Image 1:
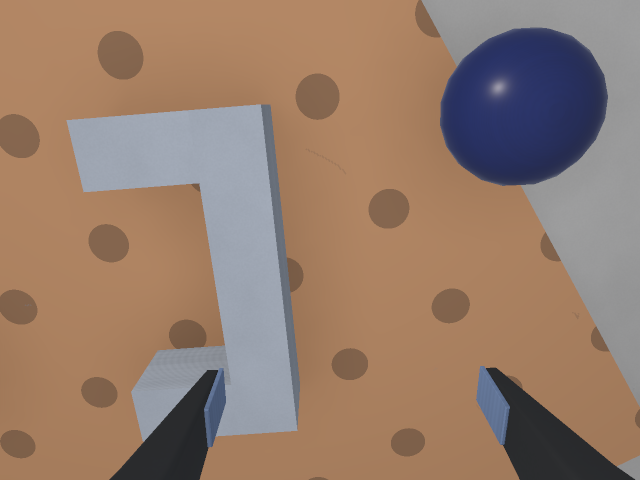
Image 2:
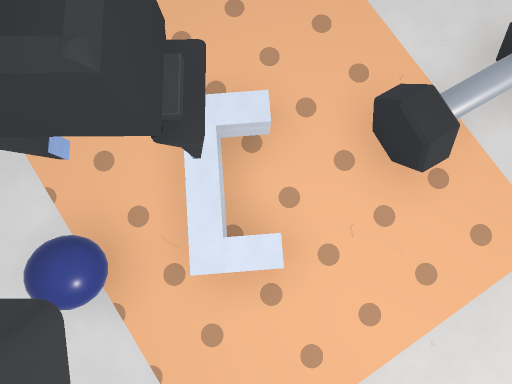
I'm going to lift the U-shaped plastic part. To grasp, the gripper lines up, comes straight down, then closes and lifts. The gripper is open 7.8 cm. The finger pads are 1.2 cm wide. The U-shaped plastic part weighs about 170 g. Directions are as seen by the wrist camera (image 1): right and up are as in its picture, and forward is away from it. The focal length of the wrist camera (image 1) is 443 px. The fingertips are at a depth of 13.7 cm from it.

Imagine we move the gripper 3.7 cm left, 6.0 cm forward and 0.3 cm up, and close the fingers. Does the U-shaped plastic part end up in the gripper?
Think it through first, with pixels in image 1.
Open fingertips: [169, 333] and [345, 331]
Their height above the table: 1.9 cm
Way in: clear.
The fingers overlap it by 1.4 cm from their tips.
Width at the pads: 2.6 cm
Once gripped, the pads press on it head-on.
Weight: about 170 g
Center of mass: [224, 275], 3.0 cm horizontally from the middle of where it's gripped
The pads can hold that.
Answer: Yes.

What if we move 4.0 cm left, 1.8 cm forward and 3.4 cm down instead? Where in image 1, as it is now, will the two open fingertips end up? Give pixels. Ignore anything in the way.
[121, 464] and [344, 462]

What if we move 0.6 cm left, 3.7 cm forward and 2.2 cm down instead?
[229, 410] and [427, 409]
